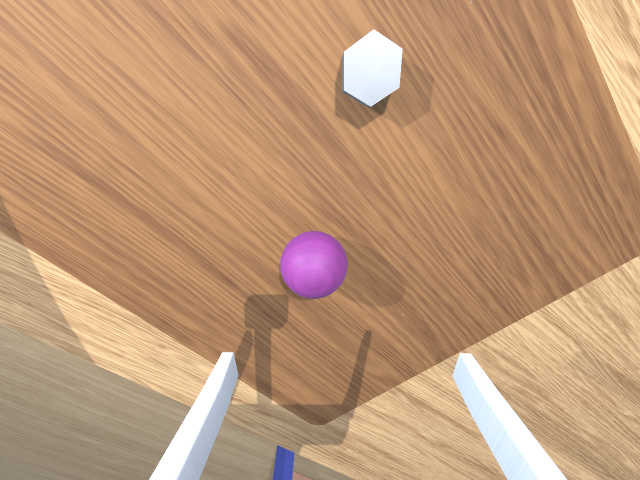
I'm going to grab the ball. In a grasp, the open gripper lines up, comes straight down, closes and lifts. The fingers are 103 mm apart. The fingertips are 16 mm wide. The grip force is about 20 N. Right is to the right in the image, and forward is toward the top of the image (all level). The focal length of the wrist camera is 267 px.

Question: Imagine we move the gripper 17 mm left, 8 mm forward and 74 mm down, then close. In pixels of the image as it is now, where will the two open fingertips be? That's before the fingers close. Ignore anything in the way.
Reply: (240, 265) and (386, 265)

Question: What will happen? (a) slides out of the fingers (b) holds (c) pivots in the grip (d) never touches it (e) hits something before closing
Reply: b

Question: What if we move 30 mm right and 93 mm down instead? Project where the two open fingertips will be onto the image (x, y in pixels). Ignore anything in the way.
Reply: (309, 261) and (442, 261)

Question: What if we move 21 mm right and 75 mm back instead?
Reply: (288, 450) and (462, 452)

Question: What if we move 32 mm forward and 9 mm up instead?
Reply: (217, 327) and (484, 328)

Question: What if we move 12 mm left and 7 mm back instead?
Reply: (212, 374) and (426, 375)

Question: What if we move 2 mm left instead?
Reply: (231, 364) and (451, 365)

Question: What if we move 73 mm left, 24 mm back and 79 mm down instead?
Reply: (176, 296) and (308, 297)

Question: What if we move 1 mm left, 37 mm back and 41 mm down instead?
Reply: (260, 349) and (414, 349)

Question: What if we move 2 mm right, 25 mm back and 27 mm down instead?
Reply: (257, 354) and (429, 355)
